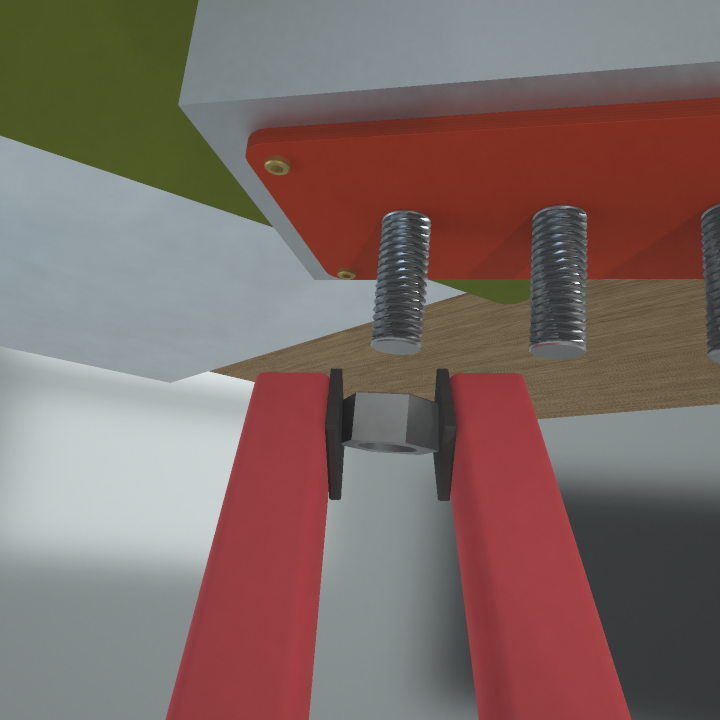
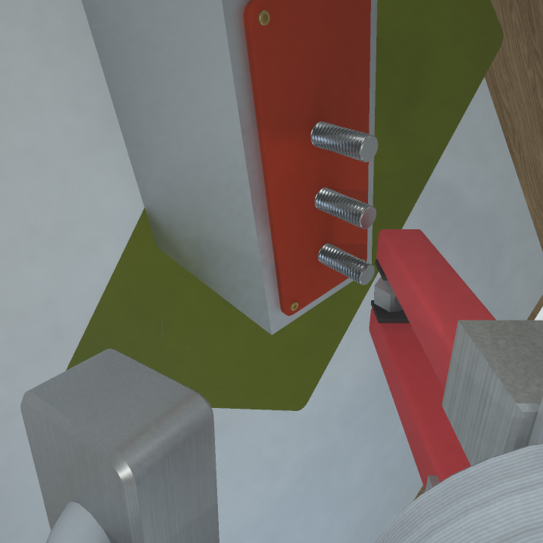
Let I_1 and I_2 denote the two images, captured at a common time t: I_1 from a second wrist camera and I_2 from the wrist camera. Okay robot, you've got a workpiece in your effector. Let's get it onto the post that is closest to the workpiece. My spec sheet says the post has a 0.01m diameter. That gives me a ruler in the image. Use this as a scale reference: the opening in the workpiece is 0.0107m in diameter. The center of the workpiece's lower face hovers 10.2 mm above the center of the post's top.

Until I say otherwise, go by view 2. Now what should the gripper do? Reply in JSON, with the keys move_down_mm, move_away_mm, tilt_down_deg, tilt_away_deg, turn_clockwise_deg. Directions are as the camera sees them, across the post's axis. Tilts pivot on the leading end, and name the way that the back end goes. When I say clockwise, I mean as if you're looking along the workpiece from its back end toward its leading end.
{"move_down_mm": -0.1, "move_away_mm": 0.0, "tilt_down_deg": 0, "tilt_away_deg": 0, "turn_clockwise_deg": 0}
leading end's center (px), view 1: (391, 401)
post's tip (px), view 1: (396, 348)
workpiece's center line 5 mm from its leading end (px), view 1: (389, 428)
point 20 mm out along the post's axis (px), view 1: (387, 455)
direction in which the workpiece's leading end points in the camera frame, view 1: [0.09, -0.96, 0.25]
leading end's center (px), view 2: (386, 285)
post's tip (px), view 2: (367, 275)
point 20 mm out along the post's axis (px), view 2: (405, 295)
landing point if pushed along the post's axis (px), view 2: (367, 275)
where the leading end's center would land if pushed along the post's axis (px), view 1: (395, 347)
